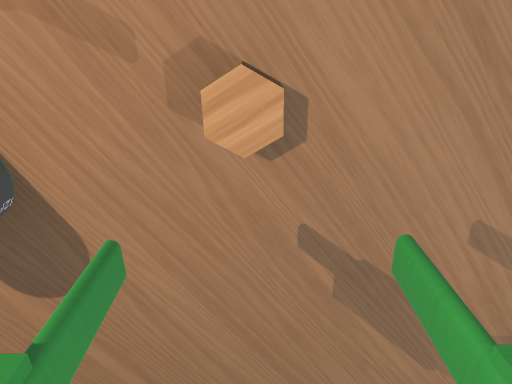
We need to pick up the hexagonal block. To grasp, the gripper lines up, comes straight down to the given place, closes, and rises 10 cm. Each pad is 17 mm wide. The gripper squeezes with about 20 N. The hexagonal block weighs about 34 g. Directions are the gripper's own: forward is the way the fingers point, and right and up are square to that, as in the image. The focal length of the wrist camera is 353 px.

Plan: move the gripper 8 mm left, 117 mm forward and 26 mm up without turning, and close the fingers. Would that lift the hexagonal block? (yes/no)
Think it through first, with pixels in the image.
Open fingertips: (167, 115) and (317, 112)
Their height above the table: 14 mm
Way in: clear.
The fingers overlap it by 15 mm from their tips.
Width at the pads: 46 mm
Once gripped, the pads press on it head-on.
Weight: about 34 g
Center of mass: (243, 109), 3 mm horizontally from the middle of where it's gripped
The pads can hold that.
Answer: yes

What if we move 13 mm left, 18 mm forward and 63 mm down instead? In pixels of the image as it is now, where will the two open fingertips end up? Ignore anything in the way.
(132, 349) and (332, 345)

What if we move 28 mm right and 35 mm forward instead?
(213, 211) and (426, 207)

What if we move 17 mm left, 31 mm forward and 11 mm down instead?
(114, 239) and (325, 235)
